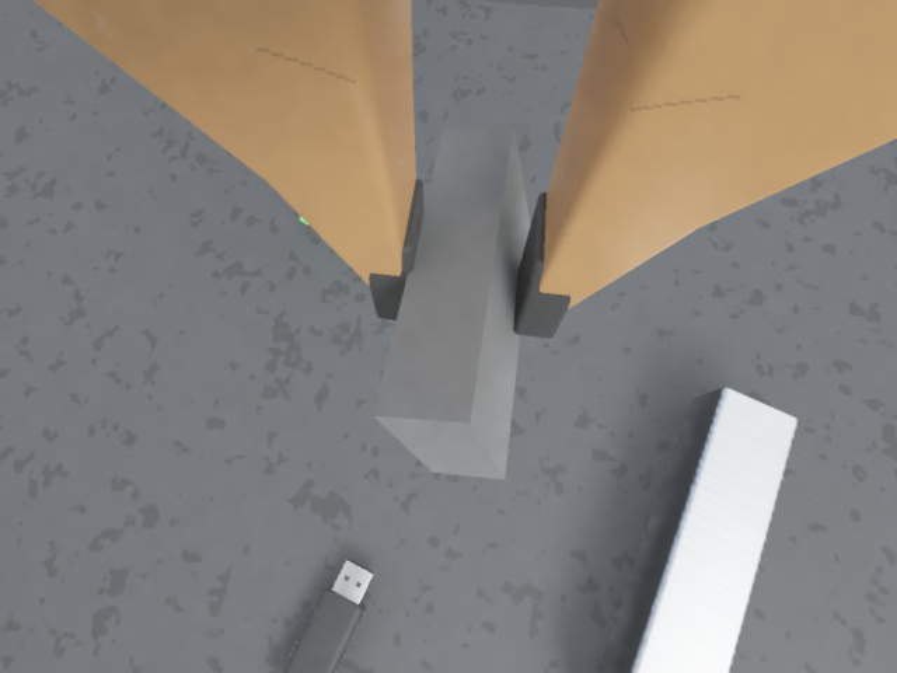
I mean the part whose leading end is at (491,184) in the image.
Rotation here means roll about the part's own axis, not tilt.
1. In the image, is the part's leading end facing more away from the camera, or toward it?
Away

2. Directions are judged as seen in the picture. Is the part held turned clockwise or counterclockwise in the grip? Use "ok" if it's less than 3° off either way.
Counterclockwise

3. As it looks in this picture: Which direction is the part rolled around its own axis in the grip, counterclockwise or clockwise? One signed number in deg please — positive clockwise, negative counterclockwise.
-16

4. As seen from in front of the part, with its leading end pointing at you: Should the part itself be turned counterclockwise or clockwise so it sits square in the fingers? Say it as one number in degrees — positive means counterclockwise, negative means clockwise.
+16

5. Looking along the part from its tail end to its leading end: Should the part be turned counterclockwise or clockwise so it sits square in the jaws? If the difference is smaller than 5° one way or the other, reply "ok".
Clockwise
